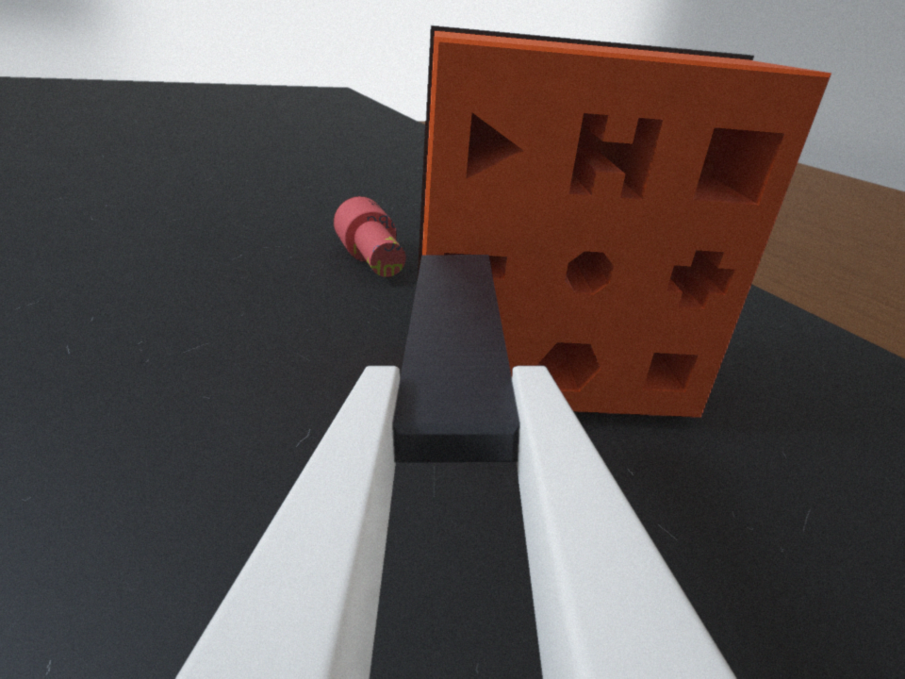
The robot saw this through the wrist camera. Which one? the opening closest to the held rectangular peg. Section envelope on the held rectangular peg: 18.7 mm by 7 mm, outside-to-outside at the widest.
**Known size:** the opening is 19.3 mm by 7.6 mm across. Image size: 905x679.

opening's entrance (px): [474, 266]
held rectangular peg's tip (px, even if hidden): [455, 265]
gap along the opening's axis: 10.6 mm
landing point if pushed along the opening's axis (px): [454, 251]
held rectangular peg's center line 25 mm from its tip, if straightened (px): [458, 305]
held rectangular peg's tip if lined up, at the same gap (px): [477, 280]
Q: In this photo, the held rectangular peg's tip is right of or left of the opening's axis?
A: left
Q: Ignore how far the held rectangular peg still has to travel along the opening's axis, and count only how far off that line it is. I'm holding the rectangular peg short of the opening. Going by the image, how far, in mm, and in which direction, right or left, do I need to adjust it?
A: 5.7 mm, right
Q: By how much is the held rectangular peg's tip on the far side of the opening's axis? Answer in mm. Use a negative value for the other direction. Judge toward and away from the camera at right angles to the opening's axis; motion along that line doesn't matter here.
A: -5.5
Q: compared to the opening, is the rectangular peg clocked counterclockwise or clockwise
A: counterclockwise
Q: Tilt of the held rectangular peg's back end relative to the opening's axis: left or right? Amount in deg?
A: 1° left
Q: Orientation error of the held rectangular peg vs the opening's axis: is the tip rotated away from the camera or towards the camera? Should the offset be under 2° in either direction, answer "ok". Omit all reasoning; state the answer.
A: away
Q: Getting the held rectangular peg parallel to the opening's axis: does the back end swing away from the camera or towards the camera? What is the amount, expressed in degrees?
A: 5° away
